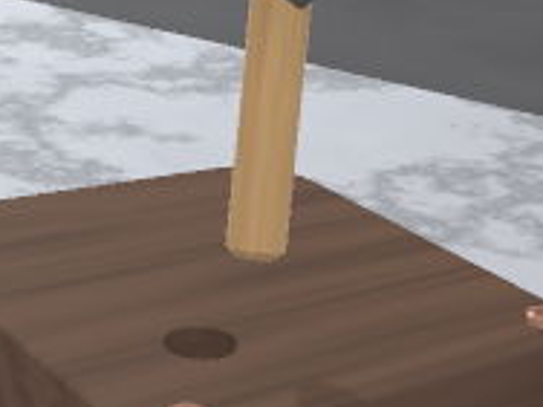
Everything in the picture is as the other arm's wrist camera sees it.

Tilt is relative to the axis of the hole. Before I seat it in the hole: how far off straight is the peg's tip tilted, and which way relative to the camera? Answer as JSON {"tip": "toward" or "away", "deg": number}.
{"tip": "toward", "deg": 12.9}

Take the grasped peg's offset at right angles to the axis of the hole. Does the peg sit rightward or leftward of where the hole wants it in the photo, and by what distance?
Rightward, 5 mm

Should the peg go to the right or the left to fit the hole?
It should go to the left.
